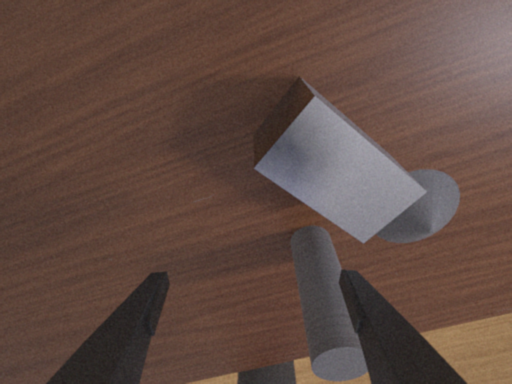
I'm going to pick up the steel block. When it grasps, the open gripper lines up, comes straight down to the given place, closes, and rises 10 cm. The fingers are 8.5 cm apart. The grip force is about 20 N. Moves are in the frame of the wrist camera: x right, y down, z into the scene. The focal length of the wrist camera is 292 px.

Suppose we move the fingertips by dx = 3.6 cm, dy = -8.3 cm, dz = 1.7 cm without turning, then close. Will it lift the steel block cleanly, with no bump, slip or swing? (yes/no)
no

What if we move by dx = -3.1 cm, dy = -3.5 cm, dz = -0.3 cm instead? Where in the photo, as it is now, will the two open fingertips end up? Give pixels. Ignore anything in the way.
(102, 208) and (276, 206)

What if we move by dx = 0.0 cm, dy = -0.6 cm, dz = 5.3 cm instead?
(192, 246) and (317, 245)

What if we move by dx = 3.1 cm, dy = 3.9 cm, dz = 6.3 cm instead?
(238, 306) and (357, 304)

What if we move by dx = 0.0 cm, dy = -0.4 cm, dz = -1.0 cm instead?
(162, 275) and (345, 273)

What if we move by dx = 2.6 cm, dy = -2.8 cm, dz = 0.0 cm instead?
(221, 222) and (392, 220)

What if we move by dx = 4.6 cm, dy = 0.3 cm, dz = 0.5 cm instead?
(260, 279) and (424, 277)

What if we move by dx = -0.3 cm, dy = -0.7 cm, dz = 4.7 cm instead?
(185, 246) and (314, 245)
